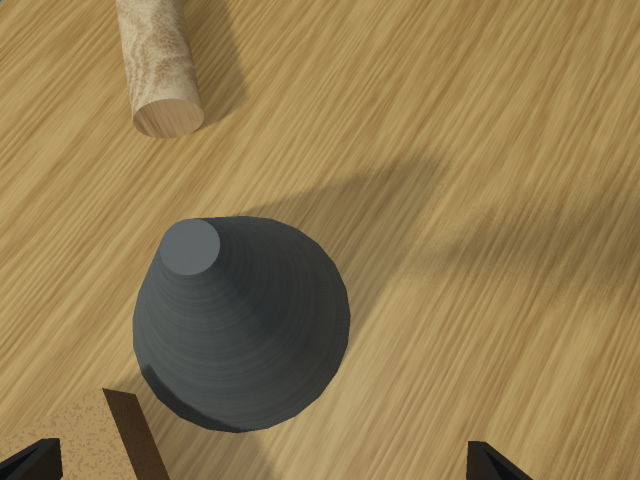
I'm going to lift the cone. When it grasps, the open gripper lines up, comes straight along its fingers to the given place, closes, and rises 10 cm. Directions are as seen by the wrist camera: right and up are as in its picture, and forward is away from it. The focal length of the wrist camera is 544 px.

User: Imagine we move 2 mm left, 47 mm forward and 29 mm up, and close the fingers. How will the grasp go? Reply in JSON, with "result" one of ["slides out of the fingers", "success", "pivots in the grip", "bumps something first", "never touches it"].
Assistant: {"result": "success"}

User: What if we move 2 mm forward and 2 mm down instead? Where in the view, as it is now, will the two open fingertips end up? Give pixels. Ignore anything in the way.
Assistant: (65, 464) and (464, 467)

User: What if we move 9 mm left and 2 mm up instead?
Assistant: (10, 447) and (416, 450)

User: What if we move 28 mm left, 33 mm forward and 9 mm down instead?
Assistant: (7, 438) and (305, 440)

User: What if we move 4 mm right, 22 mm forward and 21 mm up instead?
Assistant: (132, 313) and (459, 315)

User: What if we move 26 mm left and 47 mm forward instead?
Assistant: (45, 384) and (314, 386)
